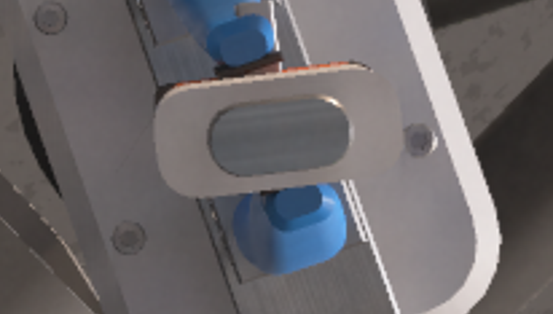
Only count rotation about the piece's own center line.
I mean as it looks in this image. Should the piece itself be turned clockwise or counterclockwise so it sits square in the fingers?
counterclockwise

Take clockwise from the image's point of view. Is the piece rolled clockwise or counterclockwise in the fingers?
clockwise

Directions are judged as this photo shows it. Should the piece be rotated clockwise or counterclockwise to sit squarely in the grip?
counterclockwise

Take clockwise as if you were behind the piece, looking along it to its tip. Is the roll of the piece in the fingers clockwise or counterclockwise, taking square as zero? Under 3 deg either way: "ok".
counterclockwise
